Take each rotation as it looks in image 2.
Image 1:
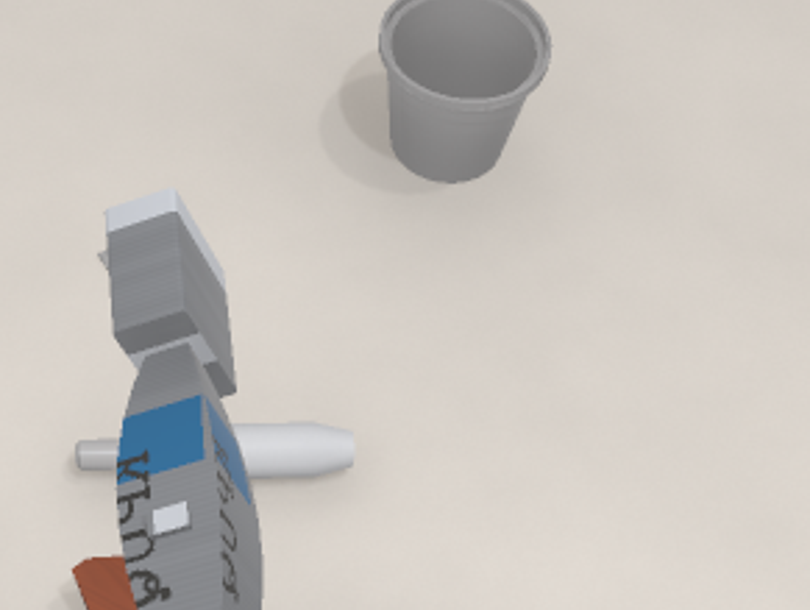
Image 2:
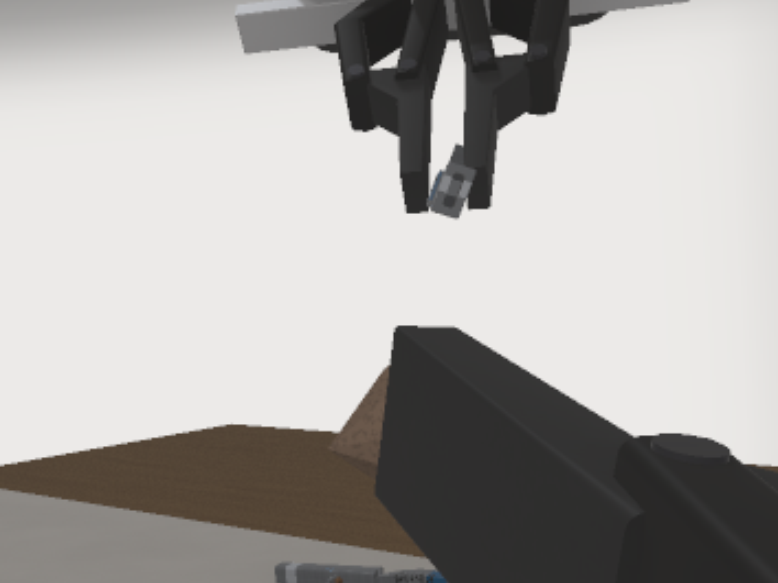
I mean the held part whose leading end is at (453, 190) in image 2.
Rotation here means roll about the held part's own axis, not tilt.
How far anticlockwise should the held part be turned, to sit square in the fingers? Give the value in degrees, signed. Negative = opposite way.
22
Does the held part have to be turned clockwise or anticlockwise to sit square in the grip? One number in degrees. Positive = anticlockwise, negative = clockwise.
22
